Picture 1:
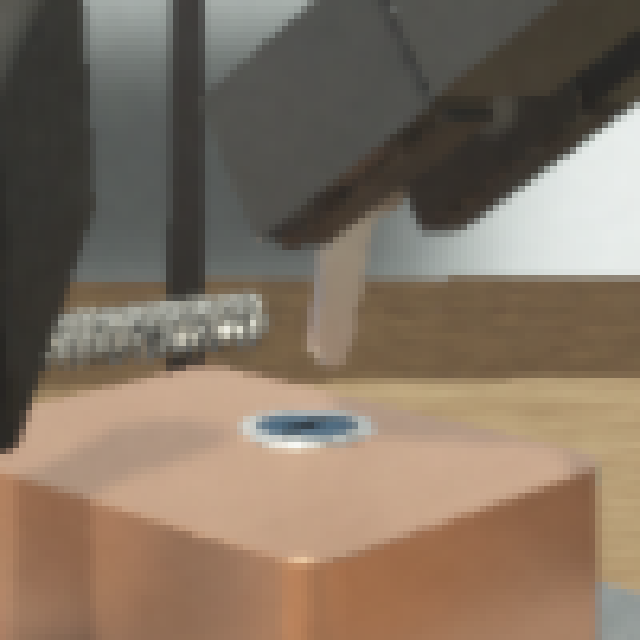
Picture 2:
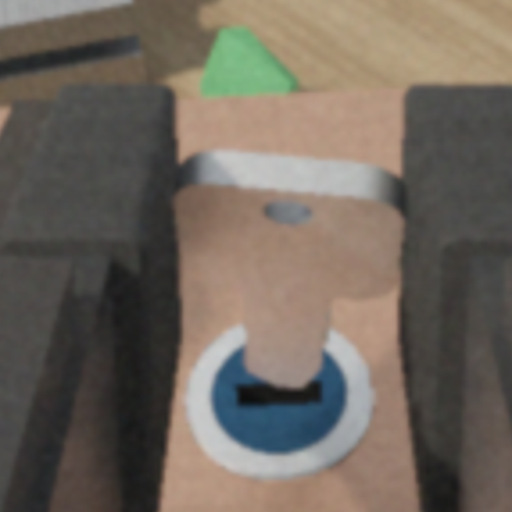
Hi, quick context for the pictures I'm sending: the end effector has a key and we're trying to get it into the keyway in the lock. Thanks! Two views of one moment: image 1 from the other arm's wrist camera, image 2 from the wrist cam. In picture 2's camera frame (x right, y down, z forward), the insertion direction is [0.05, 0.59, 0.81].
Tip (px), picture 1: (331, 364)

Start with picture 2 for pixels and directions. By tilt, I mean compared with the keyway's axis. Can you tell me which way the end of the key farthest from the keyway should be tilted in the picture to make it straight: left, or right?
Left

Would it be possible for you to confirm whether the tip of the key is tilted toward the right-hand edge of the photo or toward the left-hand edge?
It is tilted toward the left-hand edge.
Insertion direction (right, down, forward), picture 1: [-0.01, 1.00, 0.06]
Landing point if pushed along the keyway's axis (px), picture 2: (294, 419)
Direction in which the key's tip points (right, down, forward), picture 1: [-0.12, 0.99, 0.08]
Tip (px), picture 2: (289, 377)

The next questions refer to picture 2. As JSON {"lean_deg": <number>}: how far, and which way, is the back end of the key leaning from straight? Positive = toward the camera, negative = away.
{"lean_deg": 6}

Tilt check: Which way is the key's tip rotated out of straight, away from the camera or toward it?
The tip is rotated 6° away from the camera.
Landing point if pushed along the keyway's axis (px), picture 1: (330, 427)
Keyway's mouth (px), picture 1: (307, 425)

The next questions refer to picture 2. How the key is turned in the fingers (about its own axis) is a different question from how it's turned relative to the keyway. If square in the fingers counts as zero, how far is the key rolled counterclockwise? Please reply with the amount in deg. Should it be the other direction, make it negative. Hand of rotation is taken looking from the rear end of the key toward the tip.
-6
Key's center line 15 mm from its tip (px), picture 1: (344, 258)

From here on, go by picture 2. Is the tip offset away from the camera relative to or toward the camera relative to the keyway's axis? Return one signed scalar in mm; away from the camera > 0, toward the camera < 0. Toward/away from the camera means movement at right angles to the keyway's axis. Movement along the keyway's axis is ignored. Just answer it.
-3.2

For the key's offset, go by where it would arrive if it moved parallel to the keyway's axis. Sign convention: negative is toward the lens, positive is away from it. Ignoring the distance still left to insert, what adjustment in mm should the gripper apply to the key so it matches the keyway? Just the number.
3.2
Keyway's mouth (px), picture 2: (278, 394)
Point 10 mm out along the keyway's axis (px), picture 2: (272, 344)

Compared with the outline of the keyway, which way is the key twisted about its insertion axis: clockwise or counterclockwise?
It's twisted clockwise.

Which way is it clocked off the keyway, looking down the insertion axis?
Clockwise
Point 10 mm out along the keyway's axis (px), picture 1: (307, 354)
